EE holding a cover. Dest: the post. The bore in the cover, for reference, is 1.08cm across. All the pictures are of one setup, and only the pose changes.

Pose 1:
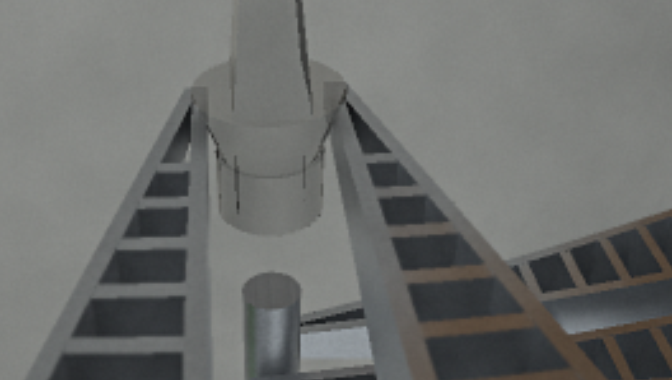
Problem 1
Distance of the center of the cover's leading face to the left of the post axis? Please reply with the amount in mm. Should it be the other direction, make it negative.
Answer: 0.0

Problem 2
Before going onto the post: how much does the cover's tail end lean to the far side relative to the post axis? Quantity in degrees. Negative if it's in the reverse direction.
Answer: 0

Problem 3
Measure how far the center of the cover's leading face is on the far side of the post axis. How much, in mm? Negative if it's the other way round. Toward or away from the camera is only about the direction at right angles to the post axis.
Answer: 0.0

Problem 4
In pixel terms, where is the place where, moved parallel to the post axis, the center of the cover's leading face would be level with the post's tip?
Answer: (271, 290)

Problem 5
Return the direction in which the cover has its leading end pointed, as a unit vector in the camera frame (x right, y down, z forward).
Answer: [0.04, 0.91, 0.42]

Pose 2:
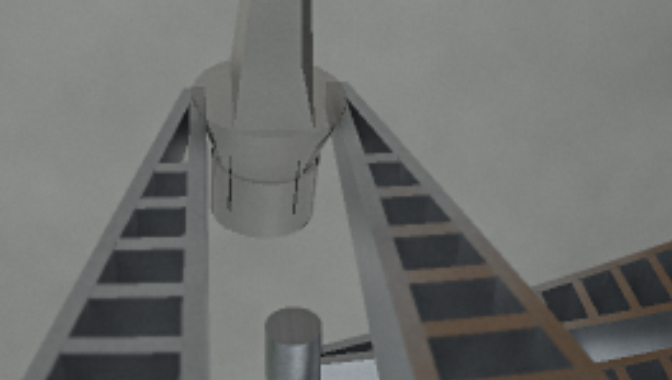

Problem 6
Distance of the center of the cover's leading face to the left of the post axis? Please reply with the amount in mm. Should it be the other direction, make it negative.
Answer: 5.2

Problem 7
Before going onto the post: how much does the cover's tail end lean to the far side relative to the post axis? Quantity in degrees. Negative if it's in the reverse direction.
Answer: -3

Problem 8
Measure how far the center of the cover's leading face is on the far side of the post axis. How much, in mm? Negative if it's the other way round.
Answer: 1.8

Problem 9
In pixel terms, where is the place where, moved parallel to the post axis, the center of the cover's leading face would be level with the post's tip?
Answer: (263, 319)

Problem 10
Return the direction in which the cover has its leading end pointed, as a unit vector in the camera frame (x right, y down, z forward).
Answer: [-0.03, 0.88, 0.48]

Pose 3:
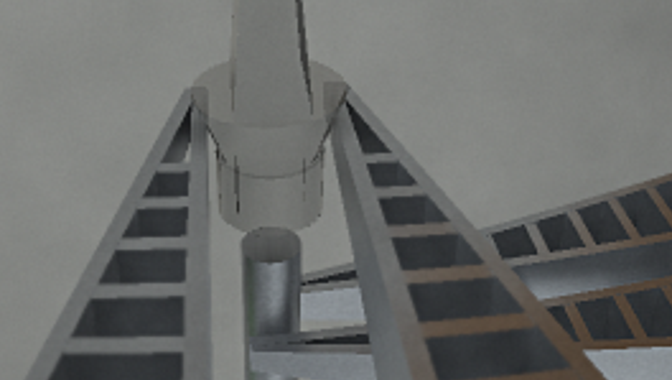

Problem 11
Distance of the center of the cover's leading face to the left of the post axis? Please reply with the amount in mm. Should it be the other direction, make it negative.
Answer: 0.0

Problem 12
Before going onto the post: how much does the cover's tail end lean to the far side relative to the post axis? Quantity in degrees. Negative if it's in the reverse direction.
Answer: 0

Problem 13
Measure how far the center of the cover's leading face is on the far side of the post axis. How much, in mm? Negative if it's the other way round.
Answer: 0.0

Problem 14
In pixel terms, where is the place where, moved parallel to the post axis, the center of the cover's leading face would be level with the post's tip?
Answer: (271, 244)

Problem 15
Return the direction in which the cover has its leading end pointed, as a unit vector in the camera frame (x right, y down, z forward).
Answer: [0.03, 0.90, 0.43]
